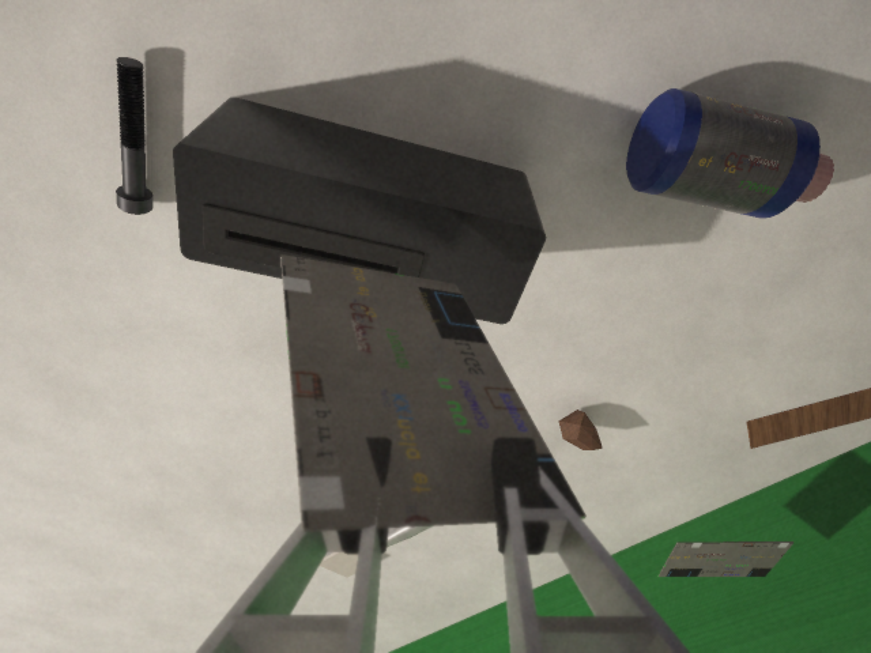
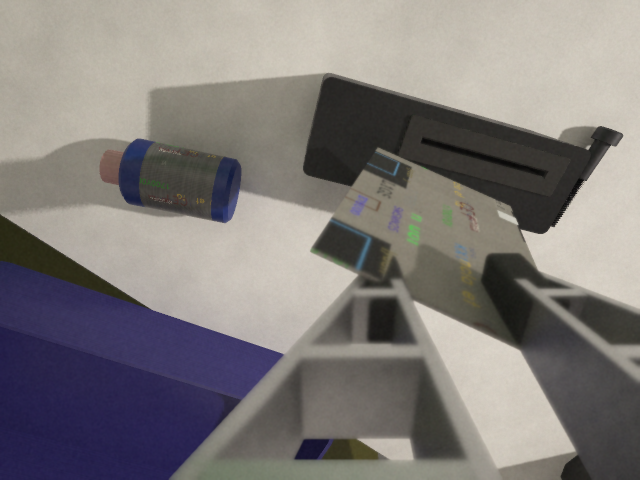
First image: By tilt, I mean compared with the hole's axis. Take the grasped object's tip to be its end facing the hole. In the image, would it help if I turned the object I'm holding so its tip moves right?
Yes
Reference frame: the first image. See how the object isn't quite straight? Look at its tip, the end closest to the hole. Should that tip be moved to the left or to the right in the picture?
Right
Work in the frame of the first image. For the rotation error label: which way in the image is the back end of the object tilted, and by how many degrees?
Right, 14.4°
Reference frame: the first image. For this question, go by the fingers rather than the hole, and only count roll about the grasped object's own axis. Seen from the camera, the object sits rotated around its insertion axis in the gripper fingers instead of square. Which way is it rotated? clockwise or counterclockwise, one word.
clockwise
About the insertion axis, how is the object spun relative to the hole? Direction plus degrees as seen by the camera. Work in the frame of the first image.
CW 5.7°
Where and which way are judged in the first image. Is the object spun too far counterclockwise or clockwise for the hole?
Clockwise
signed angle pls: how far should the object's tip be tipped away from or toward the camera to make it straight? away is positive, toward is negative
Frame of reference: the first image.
-6.6°
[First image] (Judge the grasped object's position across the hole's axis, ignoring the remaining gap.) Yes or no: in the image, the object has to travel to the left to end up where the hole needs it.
Yes
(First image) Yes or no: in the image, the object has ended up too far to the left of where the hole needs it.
No
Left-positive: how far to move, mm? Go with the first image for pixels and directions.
19.0 mm
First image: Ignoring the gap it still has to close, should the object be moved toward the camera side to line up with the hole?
No
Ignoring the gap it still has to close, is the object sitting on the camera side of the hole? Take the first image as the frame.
Yes
